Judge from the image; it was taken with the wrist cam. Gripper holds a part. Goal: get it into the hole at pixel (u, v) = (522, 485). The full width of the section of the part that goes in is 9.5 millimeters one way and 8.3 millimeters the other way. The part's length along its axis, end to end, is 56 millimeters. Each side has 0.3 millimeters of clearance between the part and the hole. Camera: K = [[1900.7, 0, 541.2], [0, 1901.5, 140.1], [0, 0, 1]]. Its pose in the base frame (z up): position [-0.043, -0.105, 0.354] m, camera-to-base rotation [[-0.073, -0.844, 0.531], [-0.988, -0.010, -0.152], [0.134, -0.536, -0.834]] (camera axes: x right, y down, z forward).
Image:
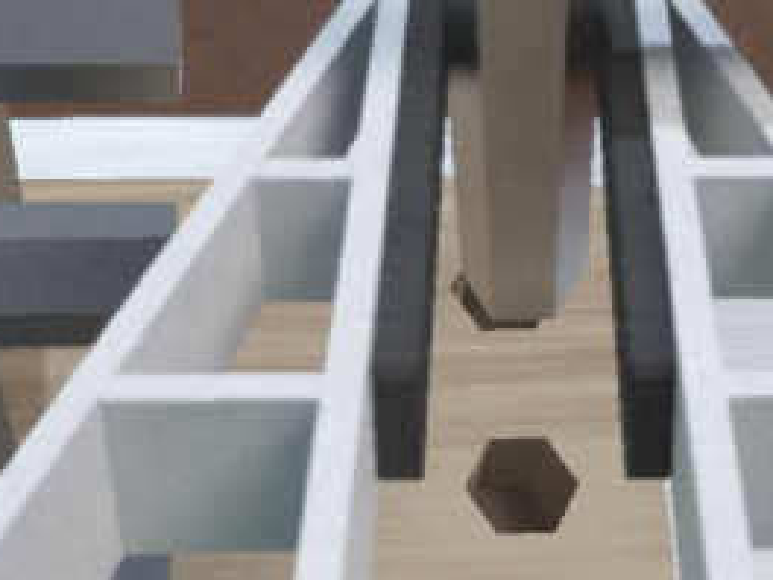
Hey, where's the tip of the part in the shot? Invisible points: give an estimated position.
[523, 272]
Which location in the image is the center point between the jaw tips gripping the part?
[522, 20]
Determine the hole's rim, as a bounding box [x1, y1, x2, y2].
[467, 437, 576, 534]
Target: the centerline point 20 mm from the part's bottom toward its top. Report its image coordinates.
[522, 157]
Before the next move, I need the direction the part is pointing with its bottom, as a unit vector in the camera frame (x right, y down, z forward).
[-0.01, 0.45, 0.89]
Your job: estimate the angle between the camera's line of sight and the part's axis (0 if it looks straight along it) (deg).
23
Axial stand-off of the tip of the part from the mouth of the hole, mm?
26.2 mm
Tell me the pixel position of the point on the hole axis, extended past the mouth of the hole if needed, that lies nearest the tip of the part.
[566, 350]
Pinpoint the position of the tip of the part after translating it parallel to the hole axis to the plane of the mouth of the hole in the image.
[485, 414]
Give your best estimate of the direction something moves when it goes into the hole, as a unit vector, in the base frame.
[0.00, 0.00, -1.00]
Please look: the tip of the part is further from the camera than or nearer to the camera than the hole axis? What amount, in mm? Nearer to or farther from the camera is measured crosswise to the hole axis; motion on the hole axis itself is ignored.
5.4 mm further
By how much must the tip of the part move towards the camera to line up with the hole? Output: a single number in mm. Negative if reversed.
+5.4
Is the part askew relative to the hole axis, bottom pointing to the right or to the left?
Right
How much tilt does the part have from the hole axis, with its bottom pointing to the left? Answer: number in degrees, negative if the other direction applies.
-5
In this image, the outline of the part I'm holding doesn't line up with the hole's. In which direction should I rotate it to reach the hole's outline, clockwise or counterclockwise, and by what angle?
Counterclockwise, 4°.
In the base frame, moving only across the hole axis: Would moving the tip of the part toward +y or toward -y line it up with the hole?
-y
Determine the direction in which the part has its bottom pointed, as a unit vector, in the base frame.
[0.10, -0.13, -0.99]
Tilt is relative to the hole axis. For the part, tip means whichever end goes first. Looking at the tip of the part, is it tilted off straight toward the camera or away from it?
Away
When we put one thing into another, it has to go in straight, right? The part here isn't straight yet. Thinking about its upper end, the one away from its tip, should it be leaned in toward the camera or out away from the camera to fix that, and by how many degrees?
Out away from the camera, 8 degrees.
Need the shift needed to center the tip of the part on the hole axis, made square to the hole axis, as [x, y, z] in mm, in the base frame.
[-6.7, -2.8, 0.0]
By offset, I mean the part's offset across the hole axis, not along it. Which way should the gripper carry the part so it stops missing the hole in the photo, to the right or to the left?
It should carry it to the right.
